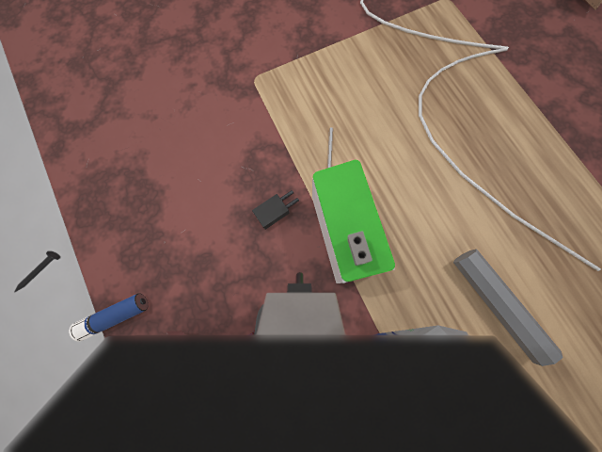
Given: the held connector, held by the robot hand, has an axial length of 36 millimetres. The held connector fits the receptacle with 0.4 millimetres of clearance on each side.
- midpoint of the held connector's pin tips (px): (299, 283)
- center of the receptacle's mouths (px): (359, 247)
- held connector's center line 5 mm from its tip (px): (299, 290)
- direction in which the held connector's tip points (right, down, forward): [0.00, -0.37, 0.93]
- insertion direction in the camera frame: [0.17, 0.19, 0.97]
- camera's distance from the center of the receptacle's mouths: 13.7 cm
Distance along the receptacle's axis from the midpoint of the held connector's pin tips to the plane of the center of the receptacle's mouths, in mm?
Hard to tell from nearly end-on: roughly 18 to 33 mm. A look from the side would help.
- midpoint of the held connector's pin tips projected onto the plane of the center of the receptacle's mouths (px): (307, 281)
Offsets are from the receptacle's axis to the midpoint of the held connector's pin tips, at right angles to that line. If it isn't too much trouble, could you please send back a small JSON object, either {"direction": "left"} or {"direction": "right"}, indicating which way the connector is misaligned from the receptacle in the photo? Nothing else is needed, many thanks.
{"direction": "left"}
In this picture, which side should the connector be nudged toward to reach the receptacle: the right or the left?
It should be nudged toward the right.
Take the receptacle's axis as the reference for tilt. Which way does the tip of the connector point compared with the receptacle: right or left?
Left
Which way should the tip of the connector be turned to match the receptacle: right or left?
Right
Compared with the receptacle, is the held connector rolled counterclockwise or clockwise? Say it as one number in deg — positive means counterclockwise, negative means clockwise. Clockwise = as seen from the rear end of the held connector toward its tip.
-17
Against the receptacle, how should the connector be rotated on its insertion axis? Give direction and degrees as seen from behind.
Anticlockwise 17°
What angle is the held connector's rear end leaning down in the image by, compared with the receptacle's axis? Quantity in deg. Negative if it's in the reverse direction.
33
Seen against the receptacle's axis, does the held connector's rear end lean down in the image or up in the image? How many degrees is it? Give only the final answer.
down, 33 degrees
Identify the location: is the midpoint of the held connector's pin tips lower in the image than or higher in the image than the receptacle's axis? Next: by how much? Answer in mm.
lower, 17.8 mm
